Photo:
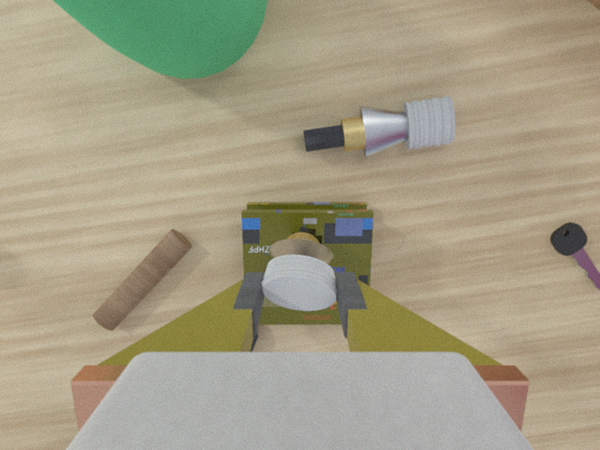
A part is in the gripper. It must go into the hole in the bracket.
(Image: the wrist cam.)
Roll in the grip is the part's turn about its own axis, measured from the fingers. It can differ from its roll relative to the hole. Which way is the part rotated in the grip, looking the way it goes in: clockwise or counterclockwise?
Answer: clockwise

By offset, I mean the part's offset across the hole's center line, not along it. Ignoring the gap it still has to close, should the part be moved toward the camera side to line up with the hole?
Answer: No

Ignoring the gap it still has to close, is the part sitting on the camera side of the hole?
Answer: Yes

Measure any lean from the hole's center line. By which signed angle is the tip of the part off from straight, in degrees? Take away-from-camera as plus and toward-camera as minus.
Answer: +3°

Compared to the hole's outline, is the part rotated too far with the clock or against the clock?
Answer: with

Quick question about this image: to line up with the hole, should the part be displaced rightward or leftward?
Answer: It should be displaced rightward.

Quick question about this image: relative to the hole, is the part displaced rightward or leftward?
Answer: It's displaced leftward.

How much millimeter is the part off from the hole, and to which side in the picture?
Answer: 4 mm to the left
